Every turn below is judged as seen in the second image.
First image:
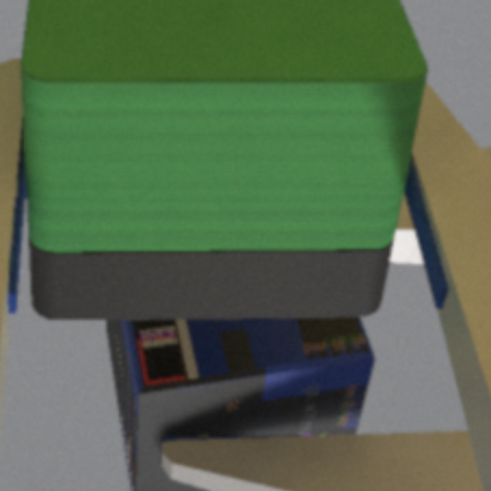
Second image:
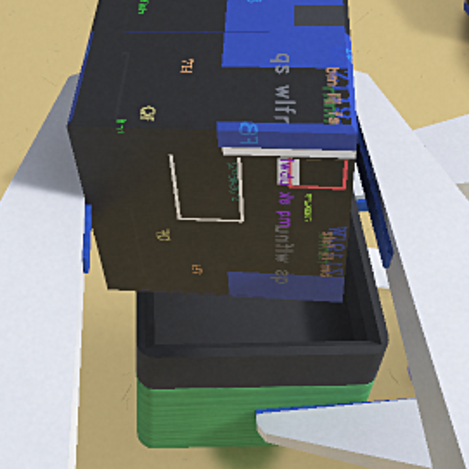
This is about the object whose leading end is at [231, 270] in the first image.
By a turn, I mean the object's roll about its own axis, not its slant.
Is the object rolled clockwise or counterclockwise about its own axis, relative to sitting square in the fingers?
clockwise

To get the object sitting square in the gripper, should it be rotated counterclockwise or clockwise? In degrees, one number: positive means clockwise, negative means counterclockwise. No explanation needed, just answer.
-7.9
